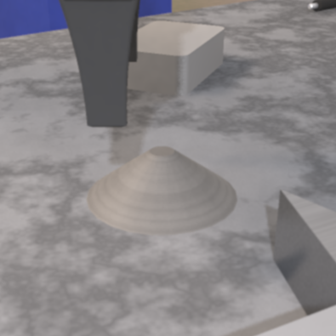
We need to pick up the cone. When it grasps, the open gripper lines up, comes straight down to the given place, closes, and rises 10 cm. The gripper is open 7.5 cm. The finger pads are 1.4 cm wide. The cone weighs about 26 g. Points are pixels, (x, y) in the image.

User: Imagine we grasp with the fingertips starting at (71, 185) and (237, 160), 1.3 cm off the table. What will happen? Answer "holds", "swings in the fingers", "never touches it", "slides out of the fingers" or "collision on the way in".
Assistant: slides out of the fingers
